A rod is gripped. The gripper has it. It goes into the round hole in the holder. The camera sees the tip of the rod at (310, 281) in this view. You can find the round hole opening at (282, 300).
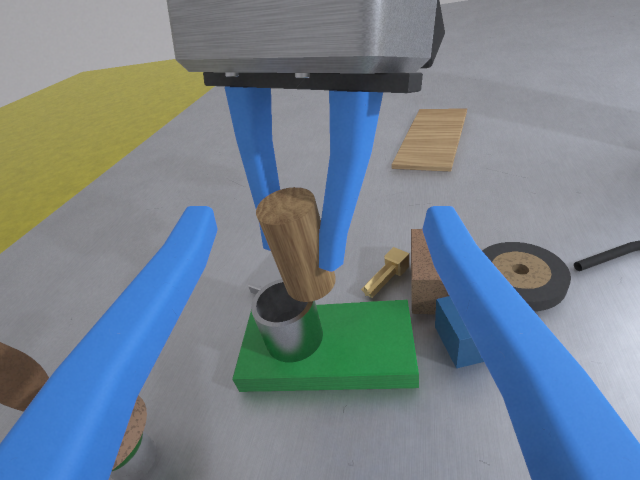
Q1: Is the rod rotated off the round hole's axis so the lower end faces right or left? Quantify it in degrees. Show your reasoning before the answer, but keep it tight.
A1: Lower end at (310, 281)
50 mm back along its center line: (285, 206)
If it were straight, that would be at (290, 202)
The difference has a component of 6.1 px left
At about 2.28 px/mm, that's 6.1 / 2.28 = 2.7 mm
Its top leans asin(2.7 / 50) = 3° that way, so its lower end points right
Answer: Right, 3°

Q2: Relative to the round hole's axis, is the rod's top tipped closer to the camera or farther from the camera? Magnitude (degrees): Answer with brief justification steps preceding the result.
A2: If it were straight, the rod would be seen about 46° from end-on
It's seen about 43° from end-on
Its top leans 46 - 43 = 3° closer to the camera, so its lower end points farther from the camera
Answer: Closer, 3°

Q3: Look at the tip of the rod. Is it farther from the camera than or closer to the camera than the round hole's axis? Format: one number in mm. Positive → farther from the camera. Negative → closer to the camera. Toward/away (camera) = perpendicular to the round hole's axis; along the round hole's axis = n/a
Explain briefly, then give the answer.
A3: Lower end at (310, 281), round hole at (282, 300)
Gap along the axis ≈ 1.1 mm
Pushed straight in, it lands at (311, 283)
Its miss has a component of 8.7 px farther from the camera
Scale that way ≈ 1.37 px/mm
Offset = 8.7 / 1.37 = 6.4 mm
Answer: 6.4
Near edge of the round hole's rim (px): (287, 320)
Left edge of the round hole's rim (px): (256, 308)
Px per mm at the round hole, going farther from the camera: 1.4
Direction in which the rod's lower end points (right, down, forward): [0.20, 0.73, 0.65]
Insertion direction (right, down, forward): [0.16, 0.77, 0.62]
